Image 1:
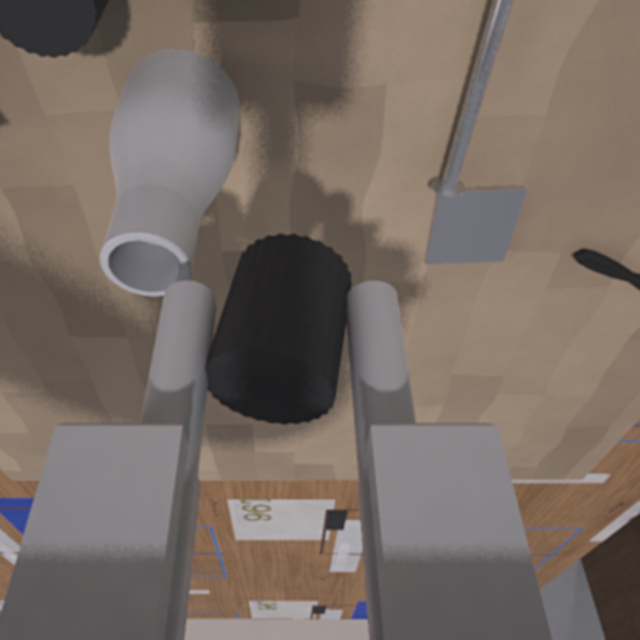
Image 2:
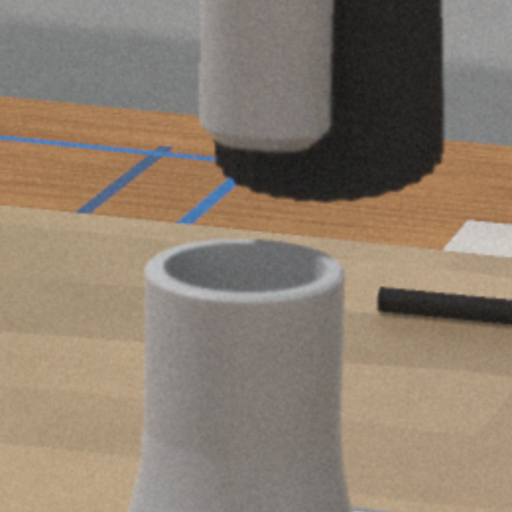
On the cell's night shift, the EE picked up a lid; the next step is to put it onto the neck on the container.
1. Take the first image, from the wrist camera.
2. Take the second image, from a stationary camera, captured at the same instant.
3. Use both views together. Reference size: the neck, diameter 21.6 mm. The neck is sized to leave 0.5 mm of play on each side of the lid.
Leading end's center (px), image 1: (294, 276)
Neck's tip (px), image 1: (145, 267)
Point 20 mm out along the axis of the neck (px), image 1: (130, 333)
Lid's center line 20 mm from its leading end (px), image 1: (278, 344)
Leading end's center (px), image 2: (329, 152)
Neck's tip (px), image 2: (245, 267)
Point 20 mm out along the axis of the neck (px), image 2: (248, 87)
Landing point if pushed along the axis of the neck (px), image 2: (328, 180)
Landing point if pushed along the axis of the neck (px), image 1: (294, 266)

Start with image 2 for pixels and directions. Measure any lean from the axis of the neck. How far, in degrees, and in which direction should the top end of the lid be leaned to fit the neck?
3° to the right

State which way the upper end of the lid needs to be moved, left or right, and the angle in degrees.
Right, 3 degrees

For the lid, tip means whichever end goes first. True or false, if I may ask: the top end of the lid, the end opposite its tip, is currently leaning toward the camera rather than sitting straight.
True

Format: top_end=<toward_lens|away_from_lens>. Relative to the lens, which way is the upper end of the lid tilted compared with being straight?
top_end=toward_lens

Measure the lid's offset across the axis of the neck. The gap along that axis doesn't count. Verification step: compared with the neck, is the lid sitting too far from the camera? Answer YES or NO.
YES
